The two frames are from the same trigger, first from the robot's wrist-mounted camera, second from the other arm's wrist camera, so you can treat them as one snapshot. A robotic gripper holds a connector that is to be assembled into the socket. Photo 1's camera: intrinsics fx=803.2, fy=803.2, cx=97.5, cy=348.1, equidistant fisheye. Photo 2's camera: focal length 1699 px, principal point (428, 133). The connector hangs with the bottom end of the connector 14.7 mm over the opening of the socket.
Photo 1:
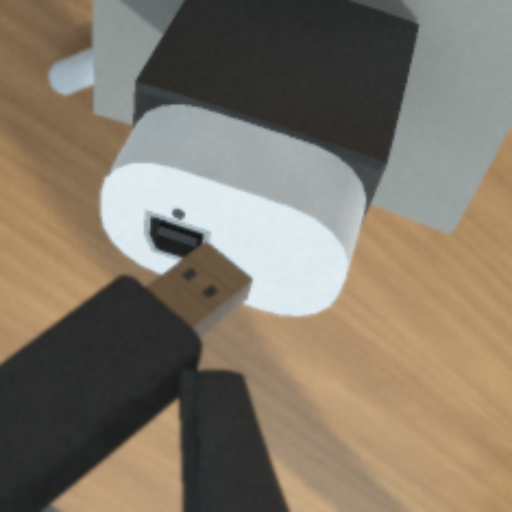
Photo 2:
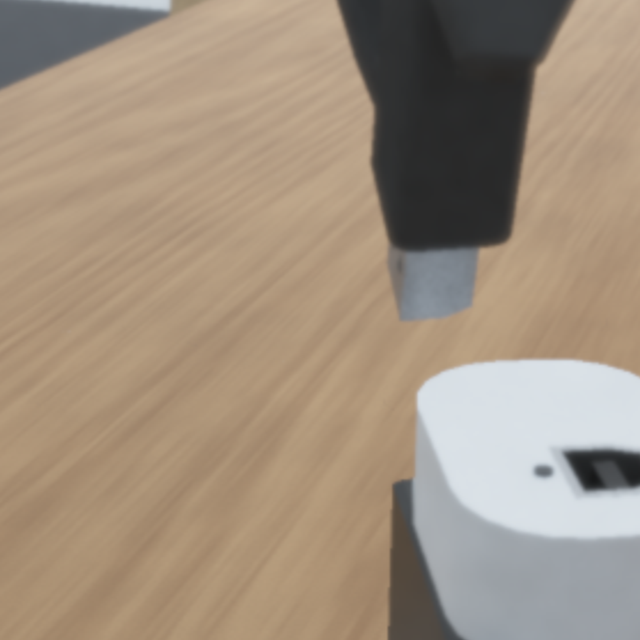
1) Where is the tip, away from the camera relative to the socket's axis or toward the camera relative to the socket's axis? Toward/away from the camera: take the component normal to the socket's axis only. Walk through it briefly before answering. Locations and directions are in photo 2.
Photo 2: tip at (429, 290), socket at (612, 469)
Photo 1: tip at (227, 275), socket at (175, 240)
Let g be the gap along the axis, d the offset away from photo 2's camera, and s the offset to the right in photo 2
s ≈ -18.6 mm
In photo 2 it looks 15.6 mm out along the axis: 0.9 g + 0.44 d + 0.03 s = 15.6
In photo 1 it looks 8.0 mm across the axis (right is positive): 1.0 d - 0.07 s = 8.0
Solving: g = 14.7 mm, d = 6.7 mm
Final answer: away

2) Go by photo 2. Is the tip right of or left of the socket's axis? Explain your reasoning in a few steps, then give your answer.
Tip at (429, 290), socket at (612, 469)
Gap along the axis ≈ 14.7 mm
Pushed straight in, it lands at (425, 427)
Its miss has a component of 189.0 px left
Scale that way ≈ 10.18 px/mm
Offset = 189.0 / 10.18 = 18.6 mm
Final answer: left

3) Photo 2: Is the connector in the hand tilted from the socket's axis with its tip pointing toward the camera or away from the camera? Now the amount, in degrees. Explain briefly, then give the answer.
If it were straight, the connector would be seen about 69° from end-on
It's seen about 44° from end-on
Its back end leans 69 - 44 = 25° toward the camera, so its tip points away from the camera
Final answer: 25° away

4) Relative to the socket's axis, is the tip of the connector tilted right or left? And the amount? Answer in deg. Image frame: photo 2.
4° left

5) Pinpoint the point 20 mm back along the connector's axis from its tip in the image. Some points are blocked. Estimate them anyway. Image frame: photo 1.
(112, 366)

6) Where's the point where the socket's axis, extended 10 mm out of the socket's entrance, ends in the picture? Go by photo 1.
(152, 288)

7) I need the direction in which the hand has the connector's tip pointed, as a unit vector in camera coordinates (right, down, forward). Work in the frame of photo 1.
[0.74, -0.57, 0.35]

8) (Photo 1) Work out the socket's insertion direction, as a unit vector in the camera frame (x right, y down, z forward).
[0.39, -0.81, 0.45]

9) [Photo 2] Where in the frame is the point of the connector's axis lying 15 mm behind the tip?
(442, 177)

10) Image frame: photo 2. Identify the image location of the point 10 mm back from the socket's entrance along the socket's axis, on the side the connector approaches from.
(618, 372)

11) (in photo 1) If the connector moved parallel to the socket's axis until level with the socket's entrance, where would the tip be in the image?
(259, 196)
